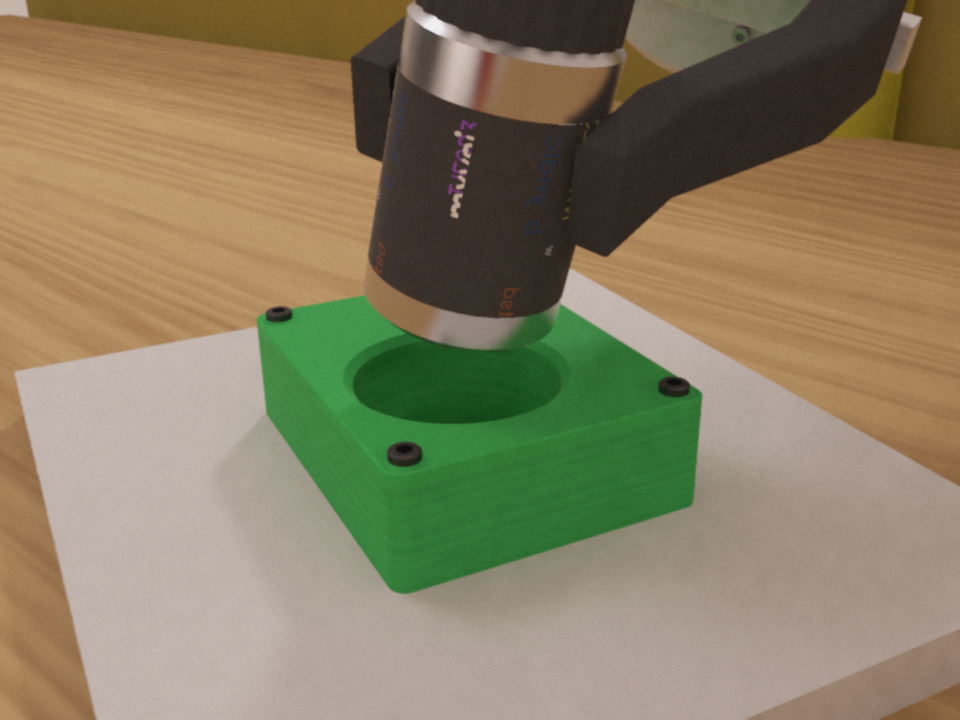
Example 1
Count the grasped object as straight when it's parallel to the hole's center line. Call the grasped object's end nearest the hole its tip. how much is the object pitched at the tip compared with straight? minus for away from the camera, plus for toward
-7°

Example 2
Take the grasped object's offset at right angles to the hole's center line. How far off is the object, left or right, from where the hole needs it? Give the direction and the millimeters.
0.7 mm right

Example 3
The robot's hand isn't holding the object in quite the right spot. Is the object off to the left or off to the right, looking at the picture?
It's off to the right.

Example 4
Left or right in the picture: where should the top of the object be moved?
Left

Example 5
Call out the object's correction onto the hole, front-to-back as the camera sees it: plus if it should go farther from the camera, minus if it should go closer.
-1.2 mm

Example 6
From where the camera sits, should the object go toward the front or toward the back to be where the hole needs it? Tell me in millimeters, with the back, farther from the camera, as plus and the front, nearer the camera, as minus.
-1.2 mm
